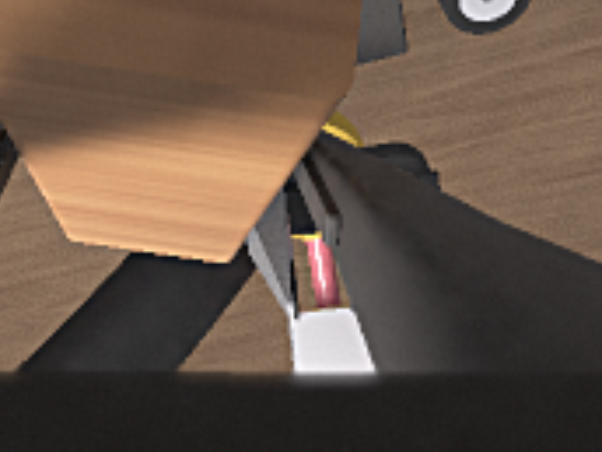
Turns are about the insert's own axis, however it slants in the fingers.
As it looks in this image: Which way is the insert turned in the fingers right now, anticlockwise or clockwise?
Clockwise
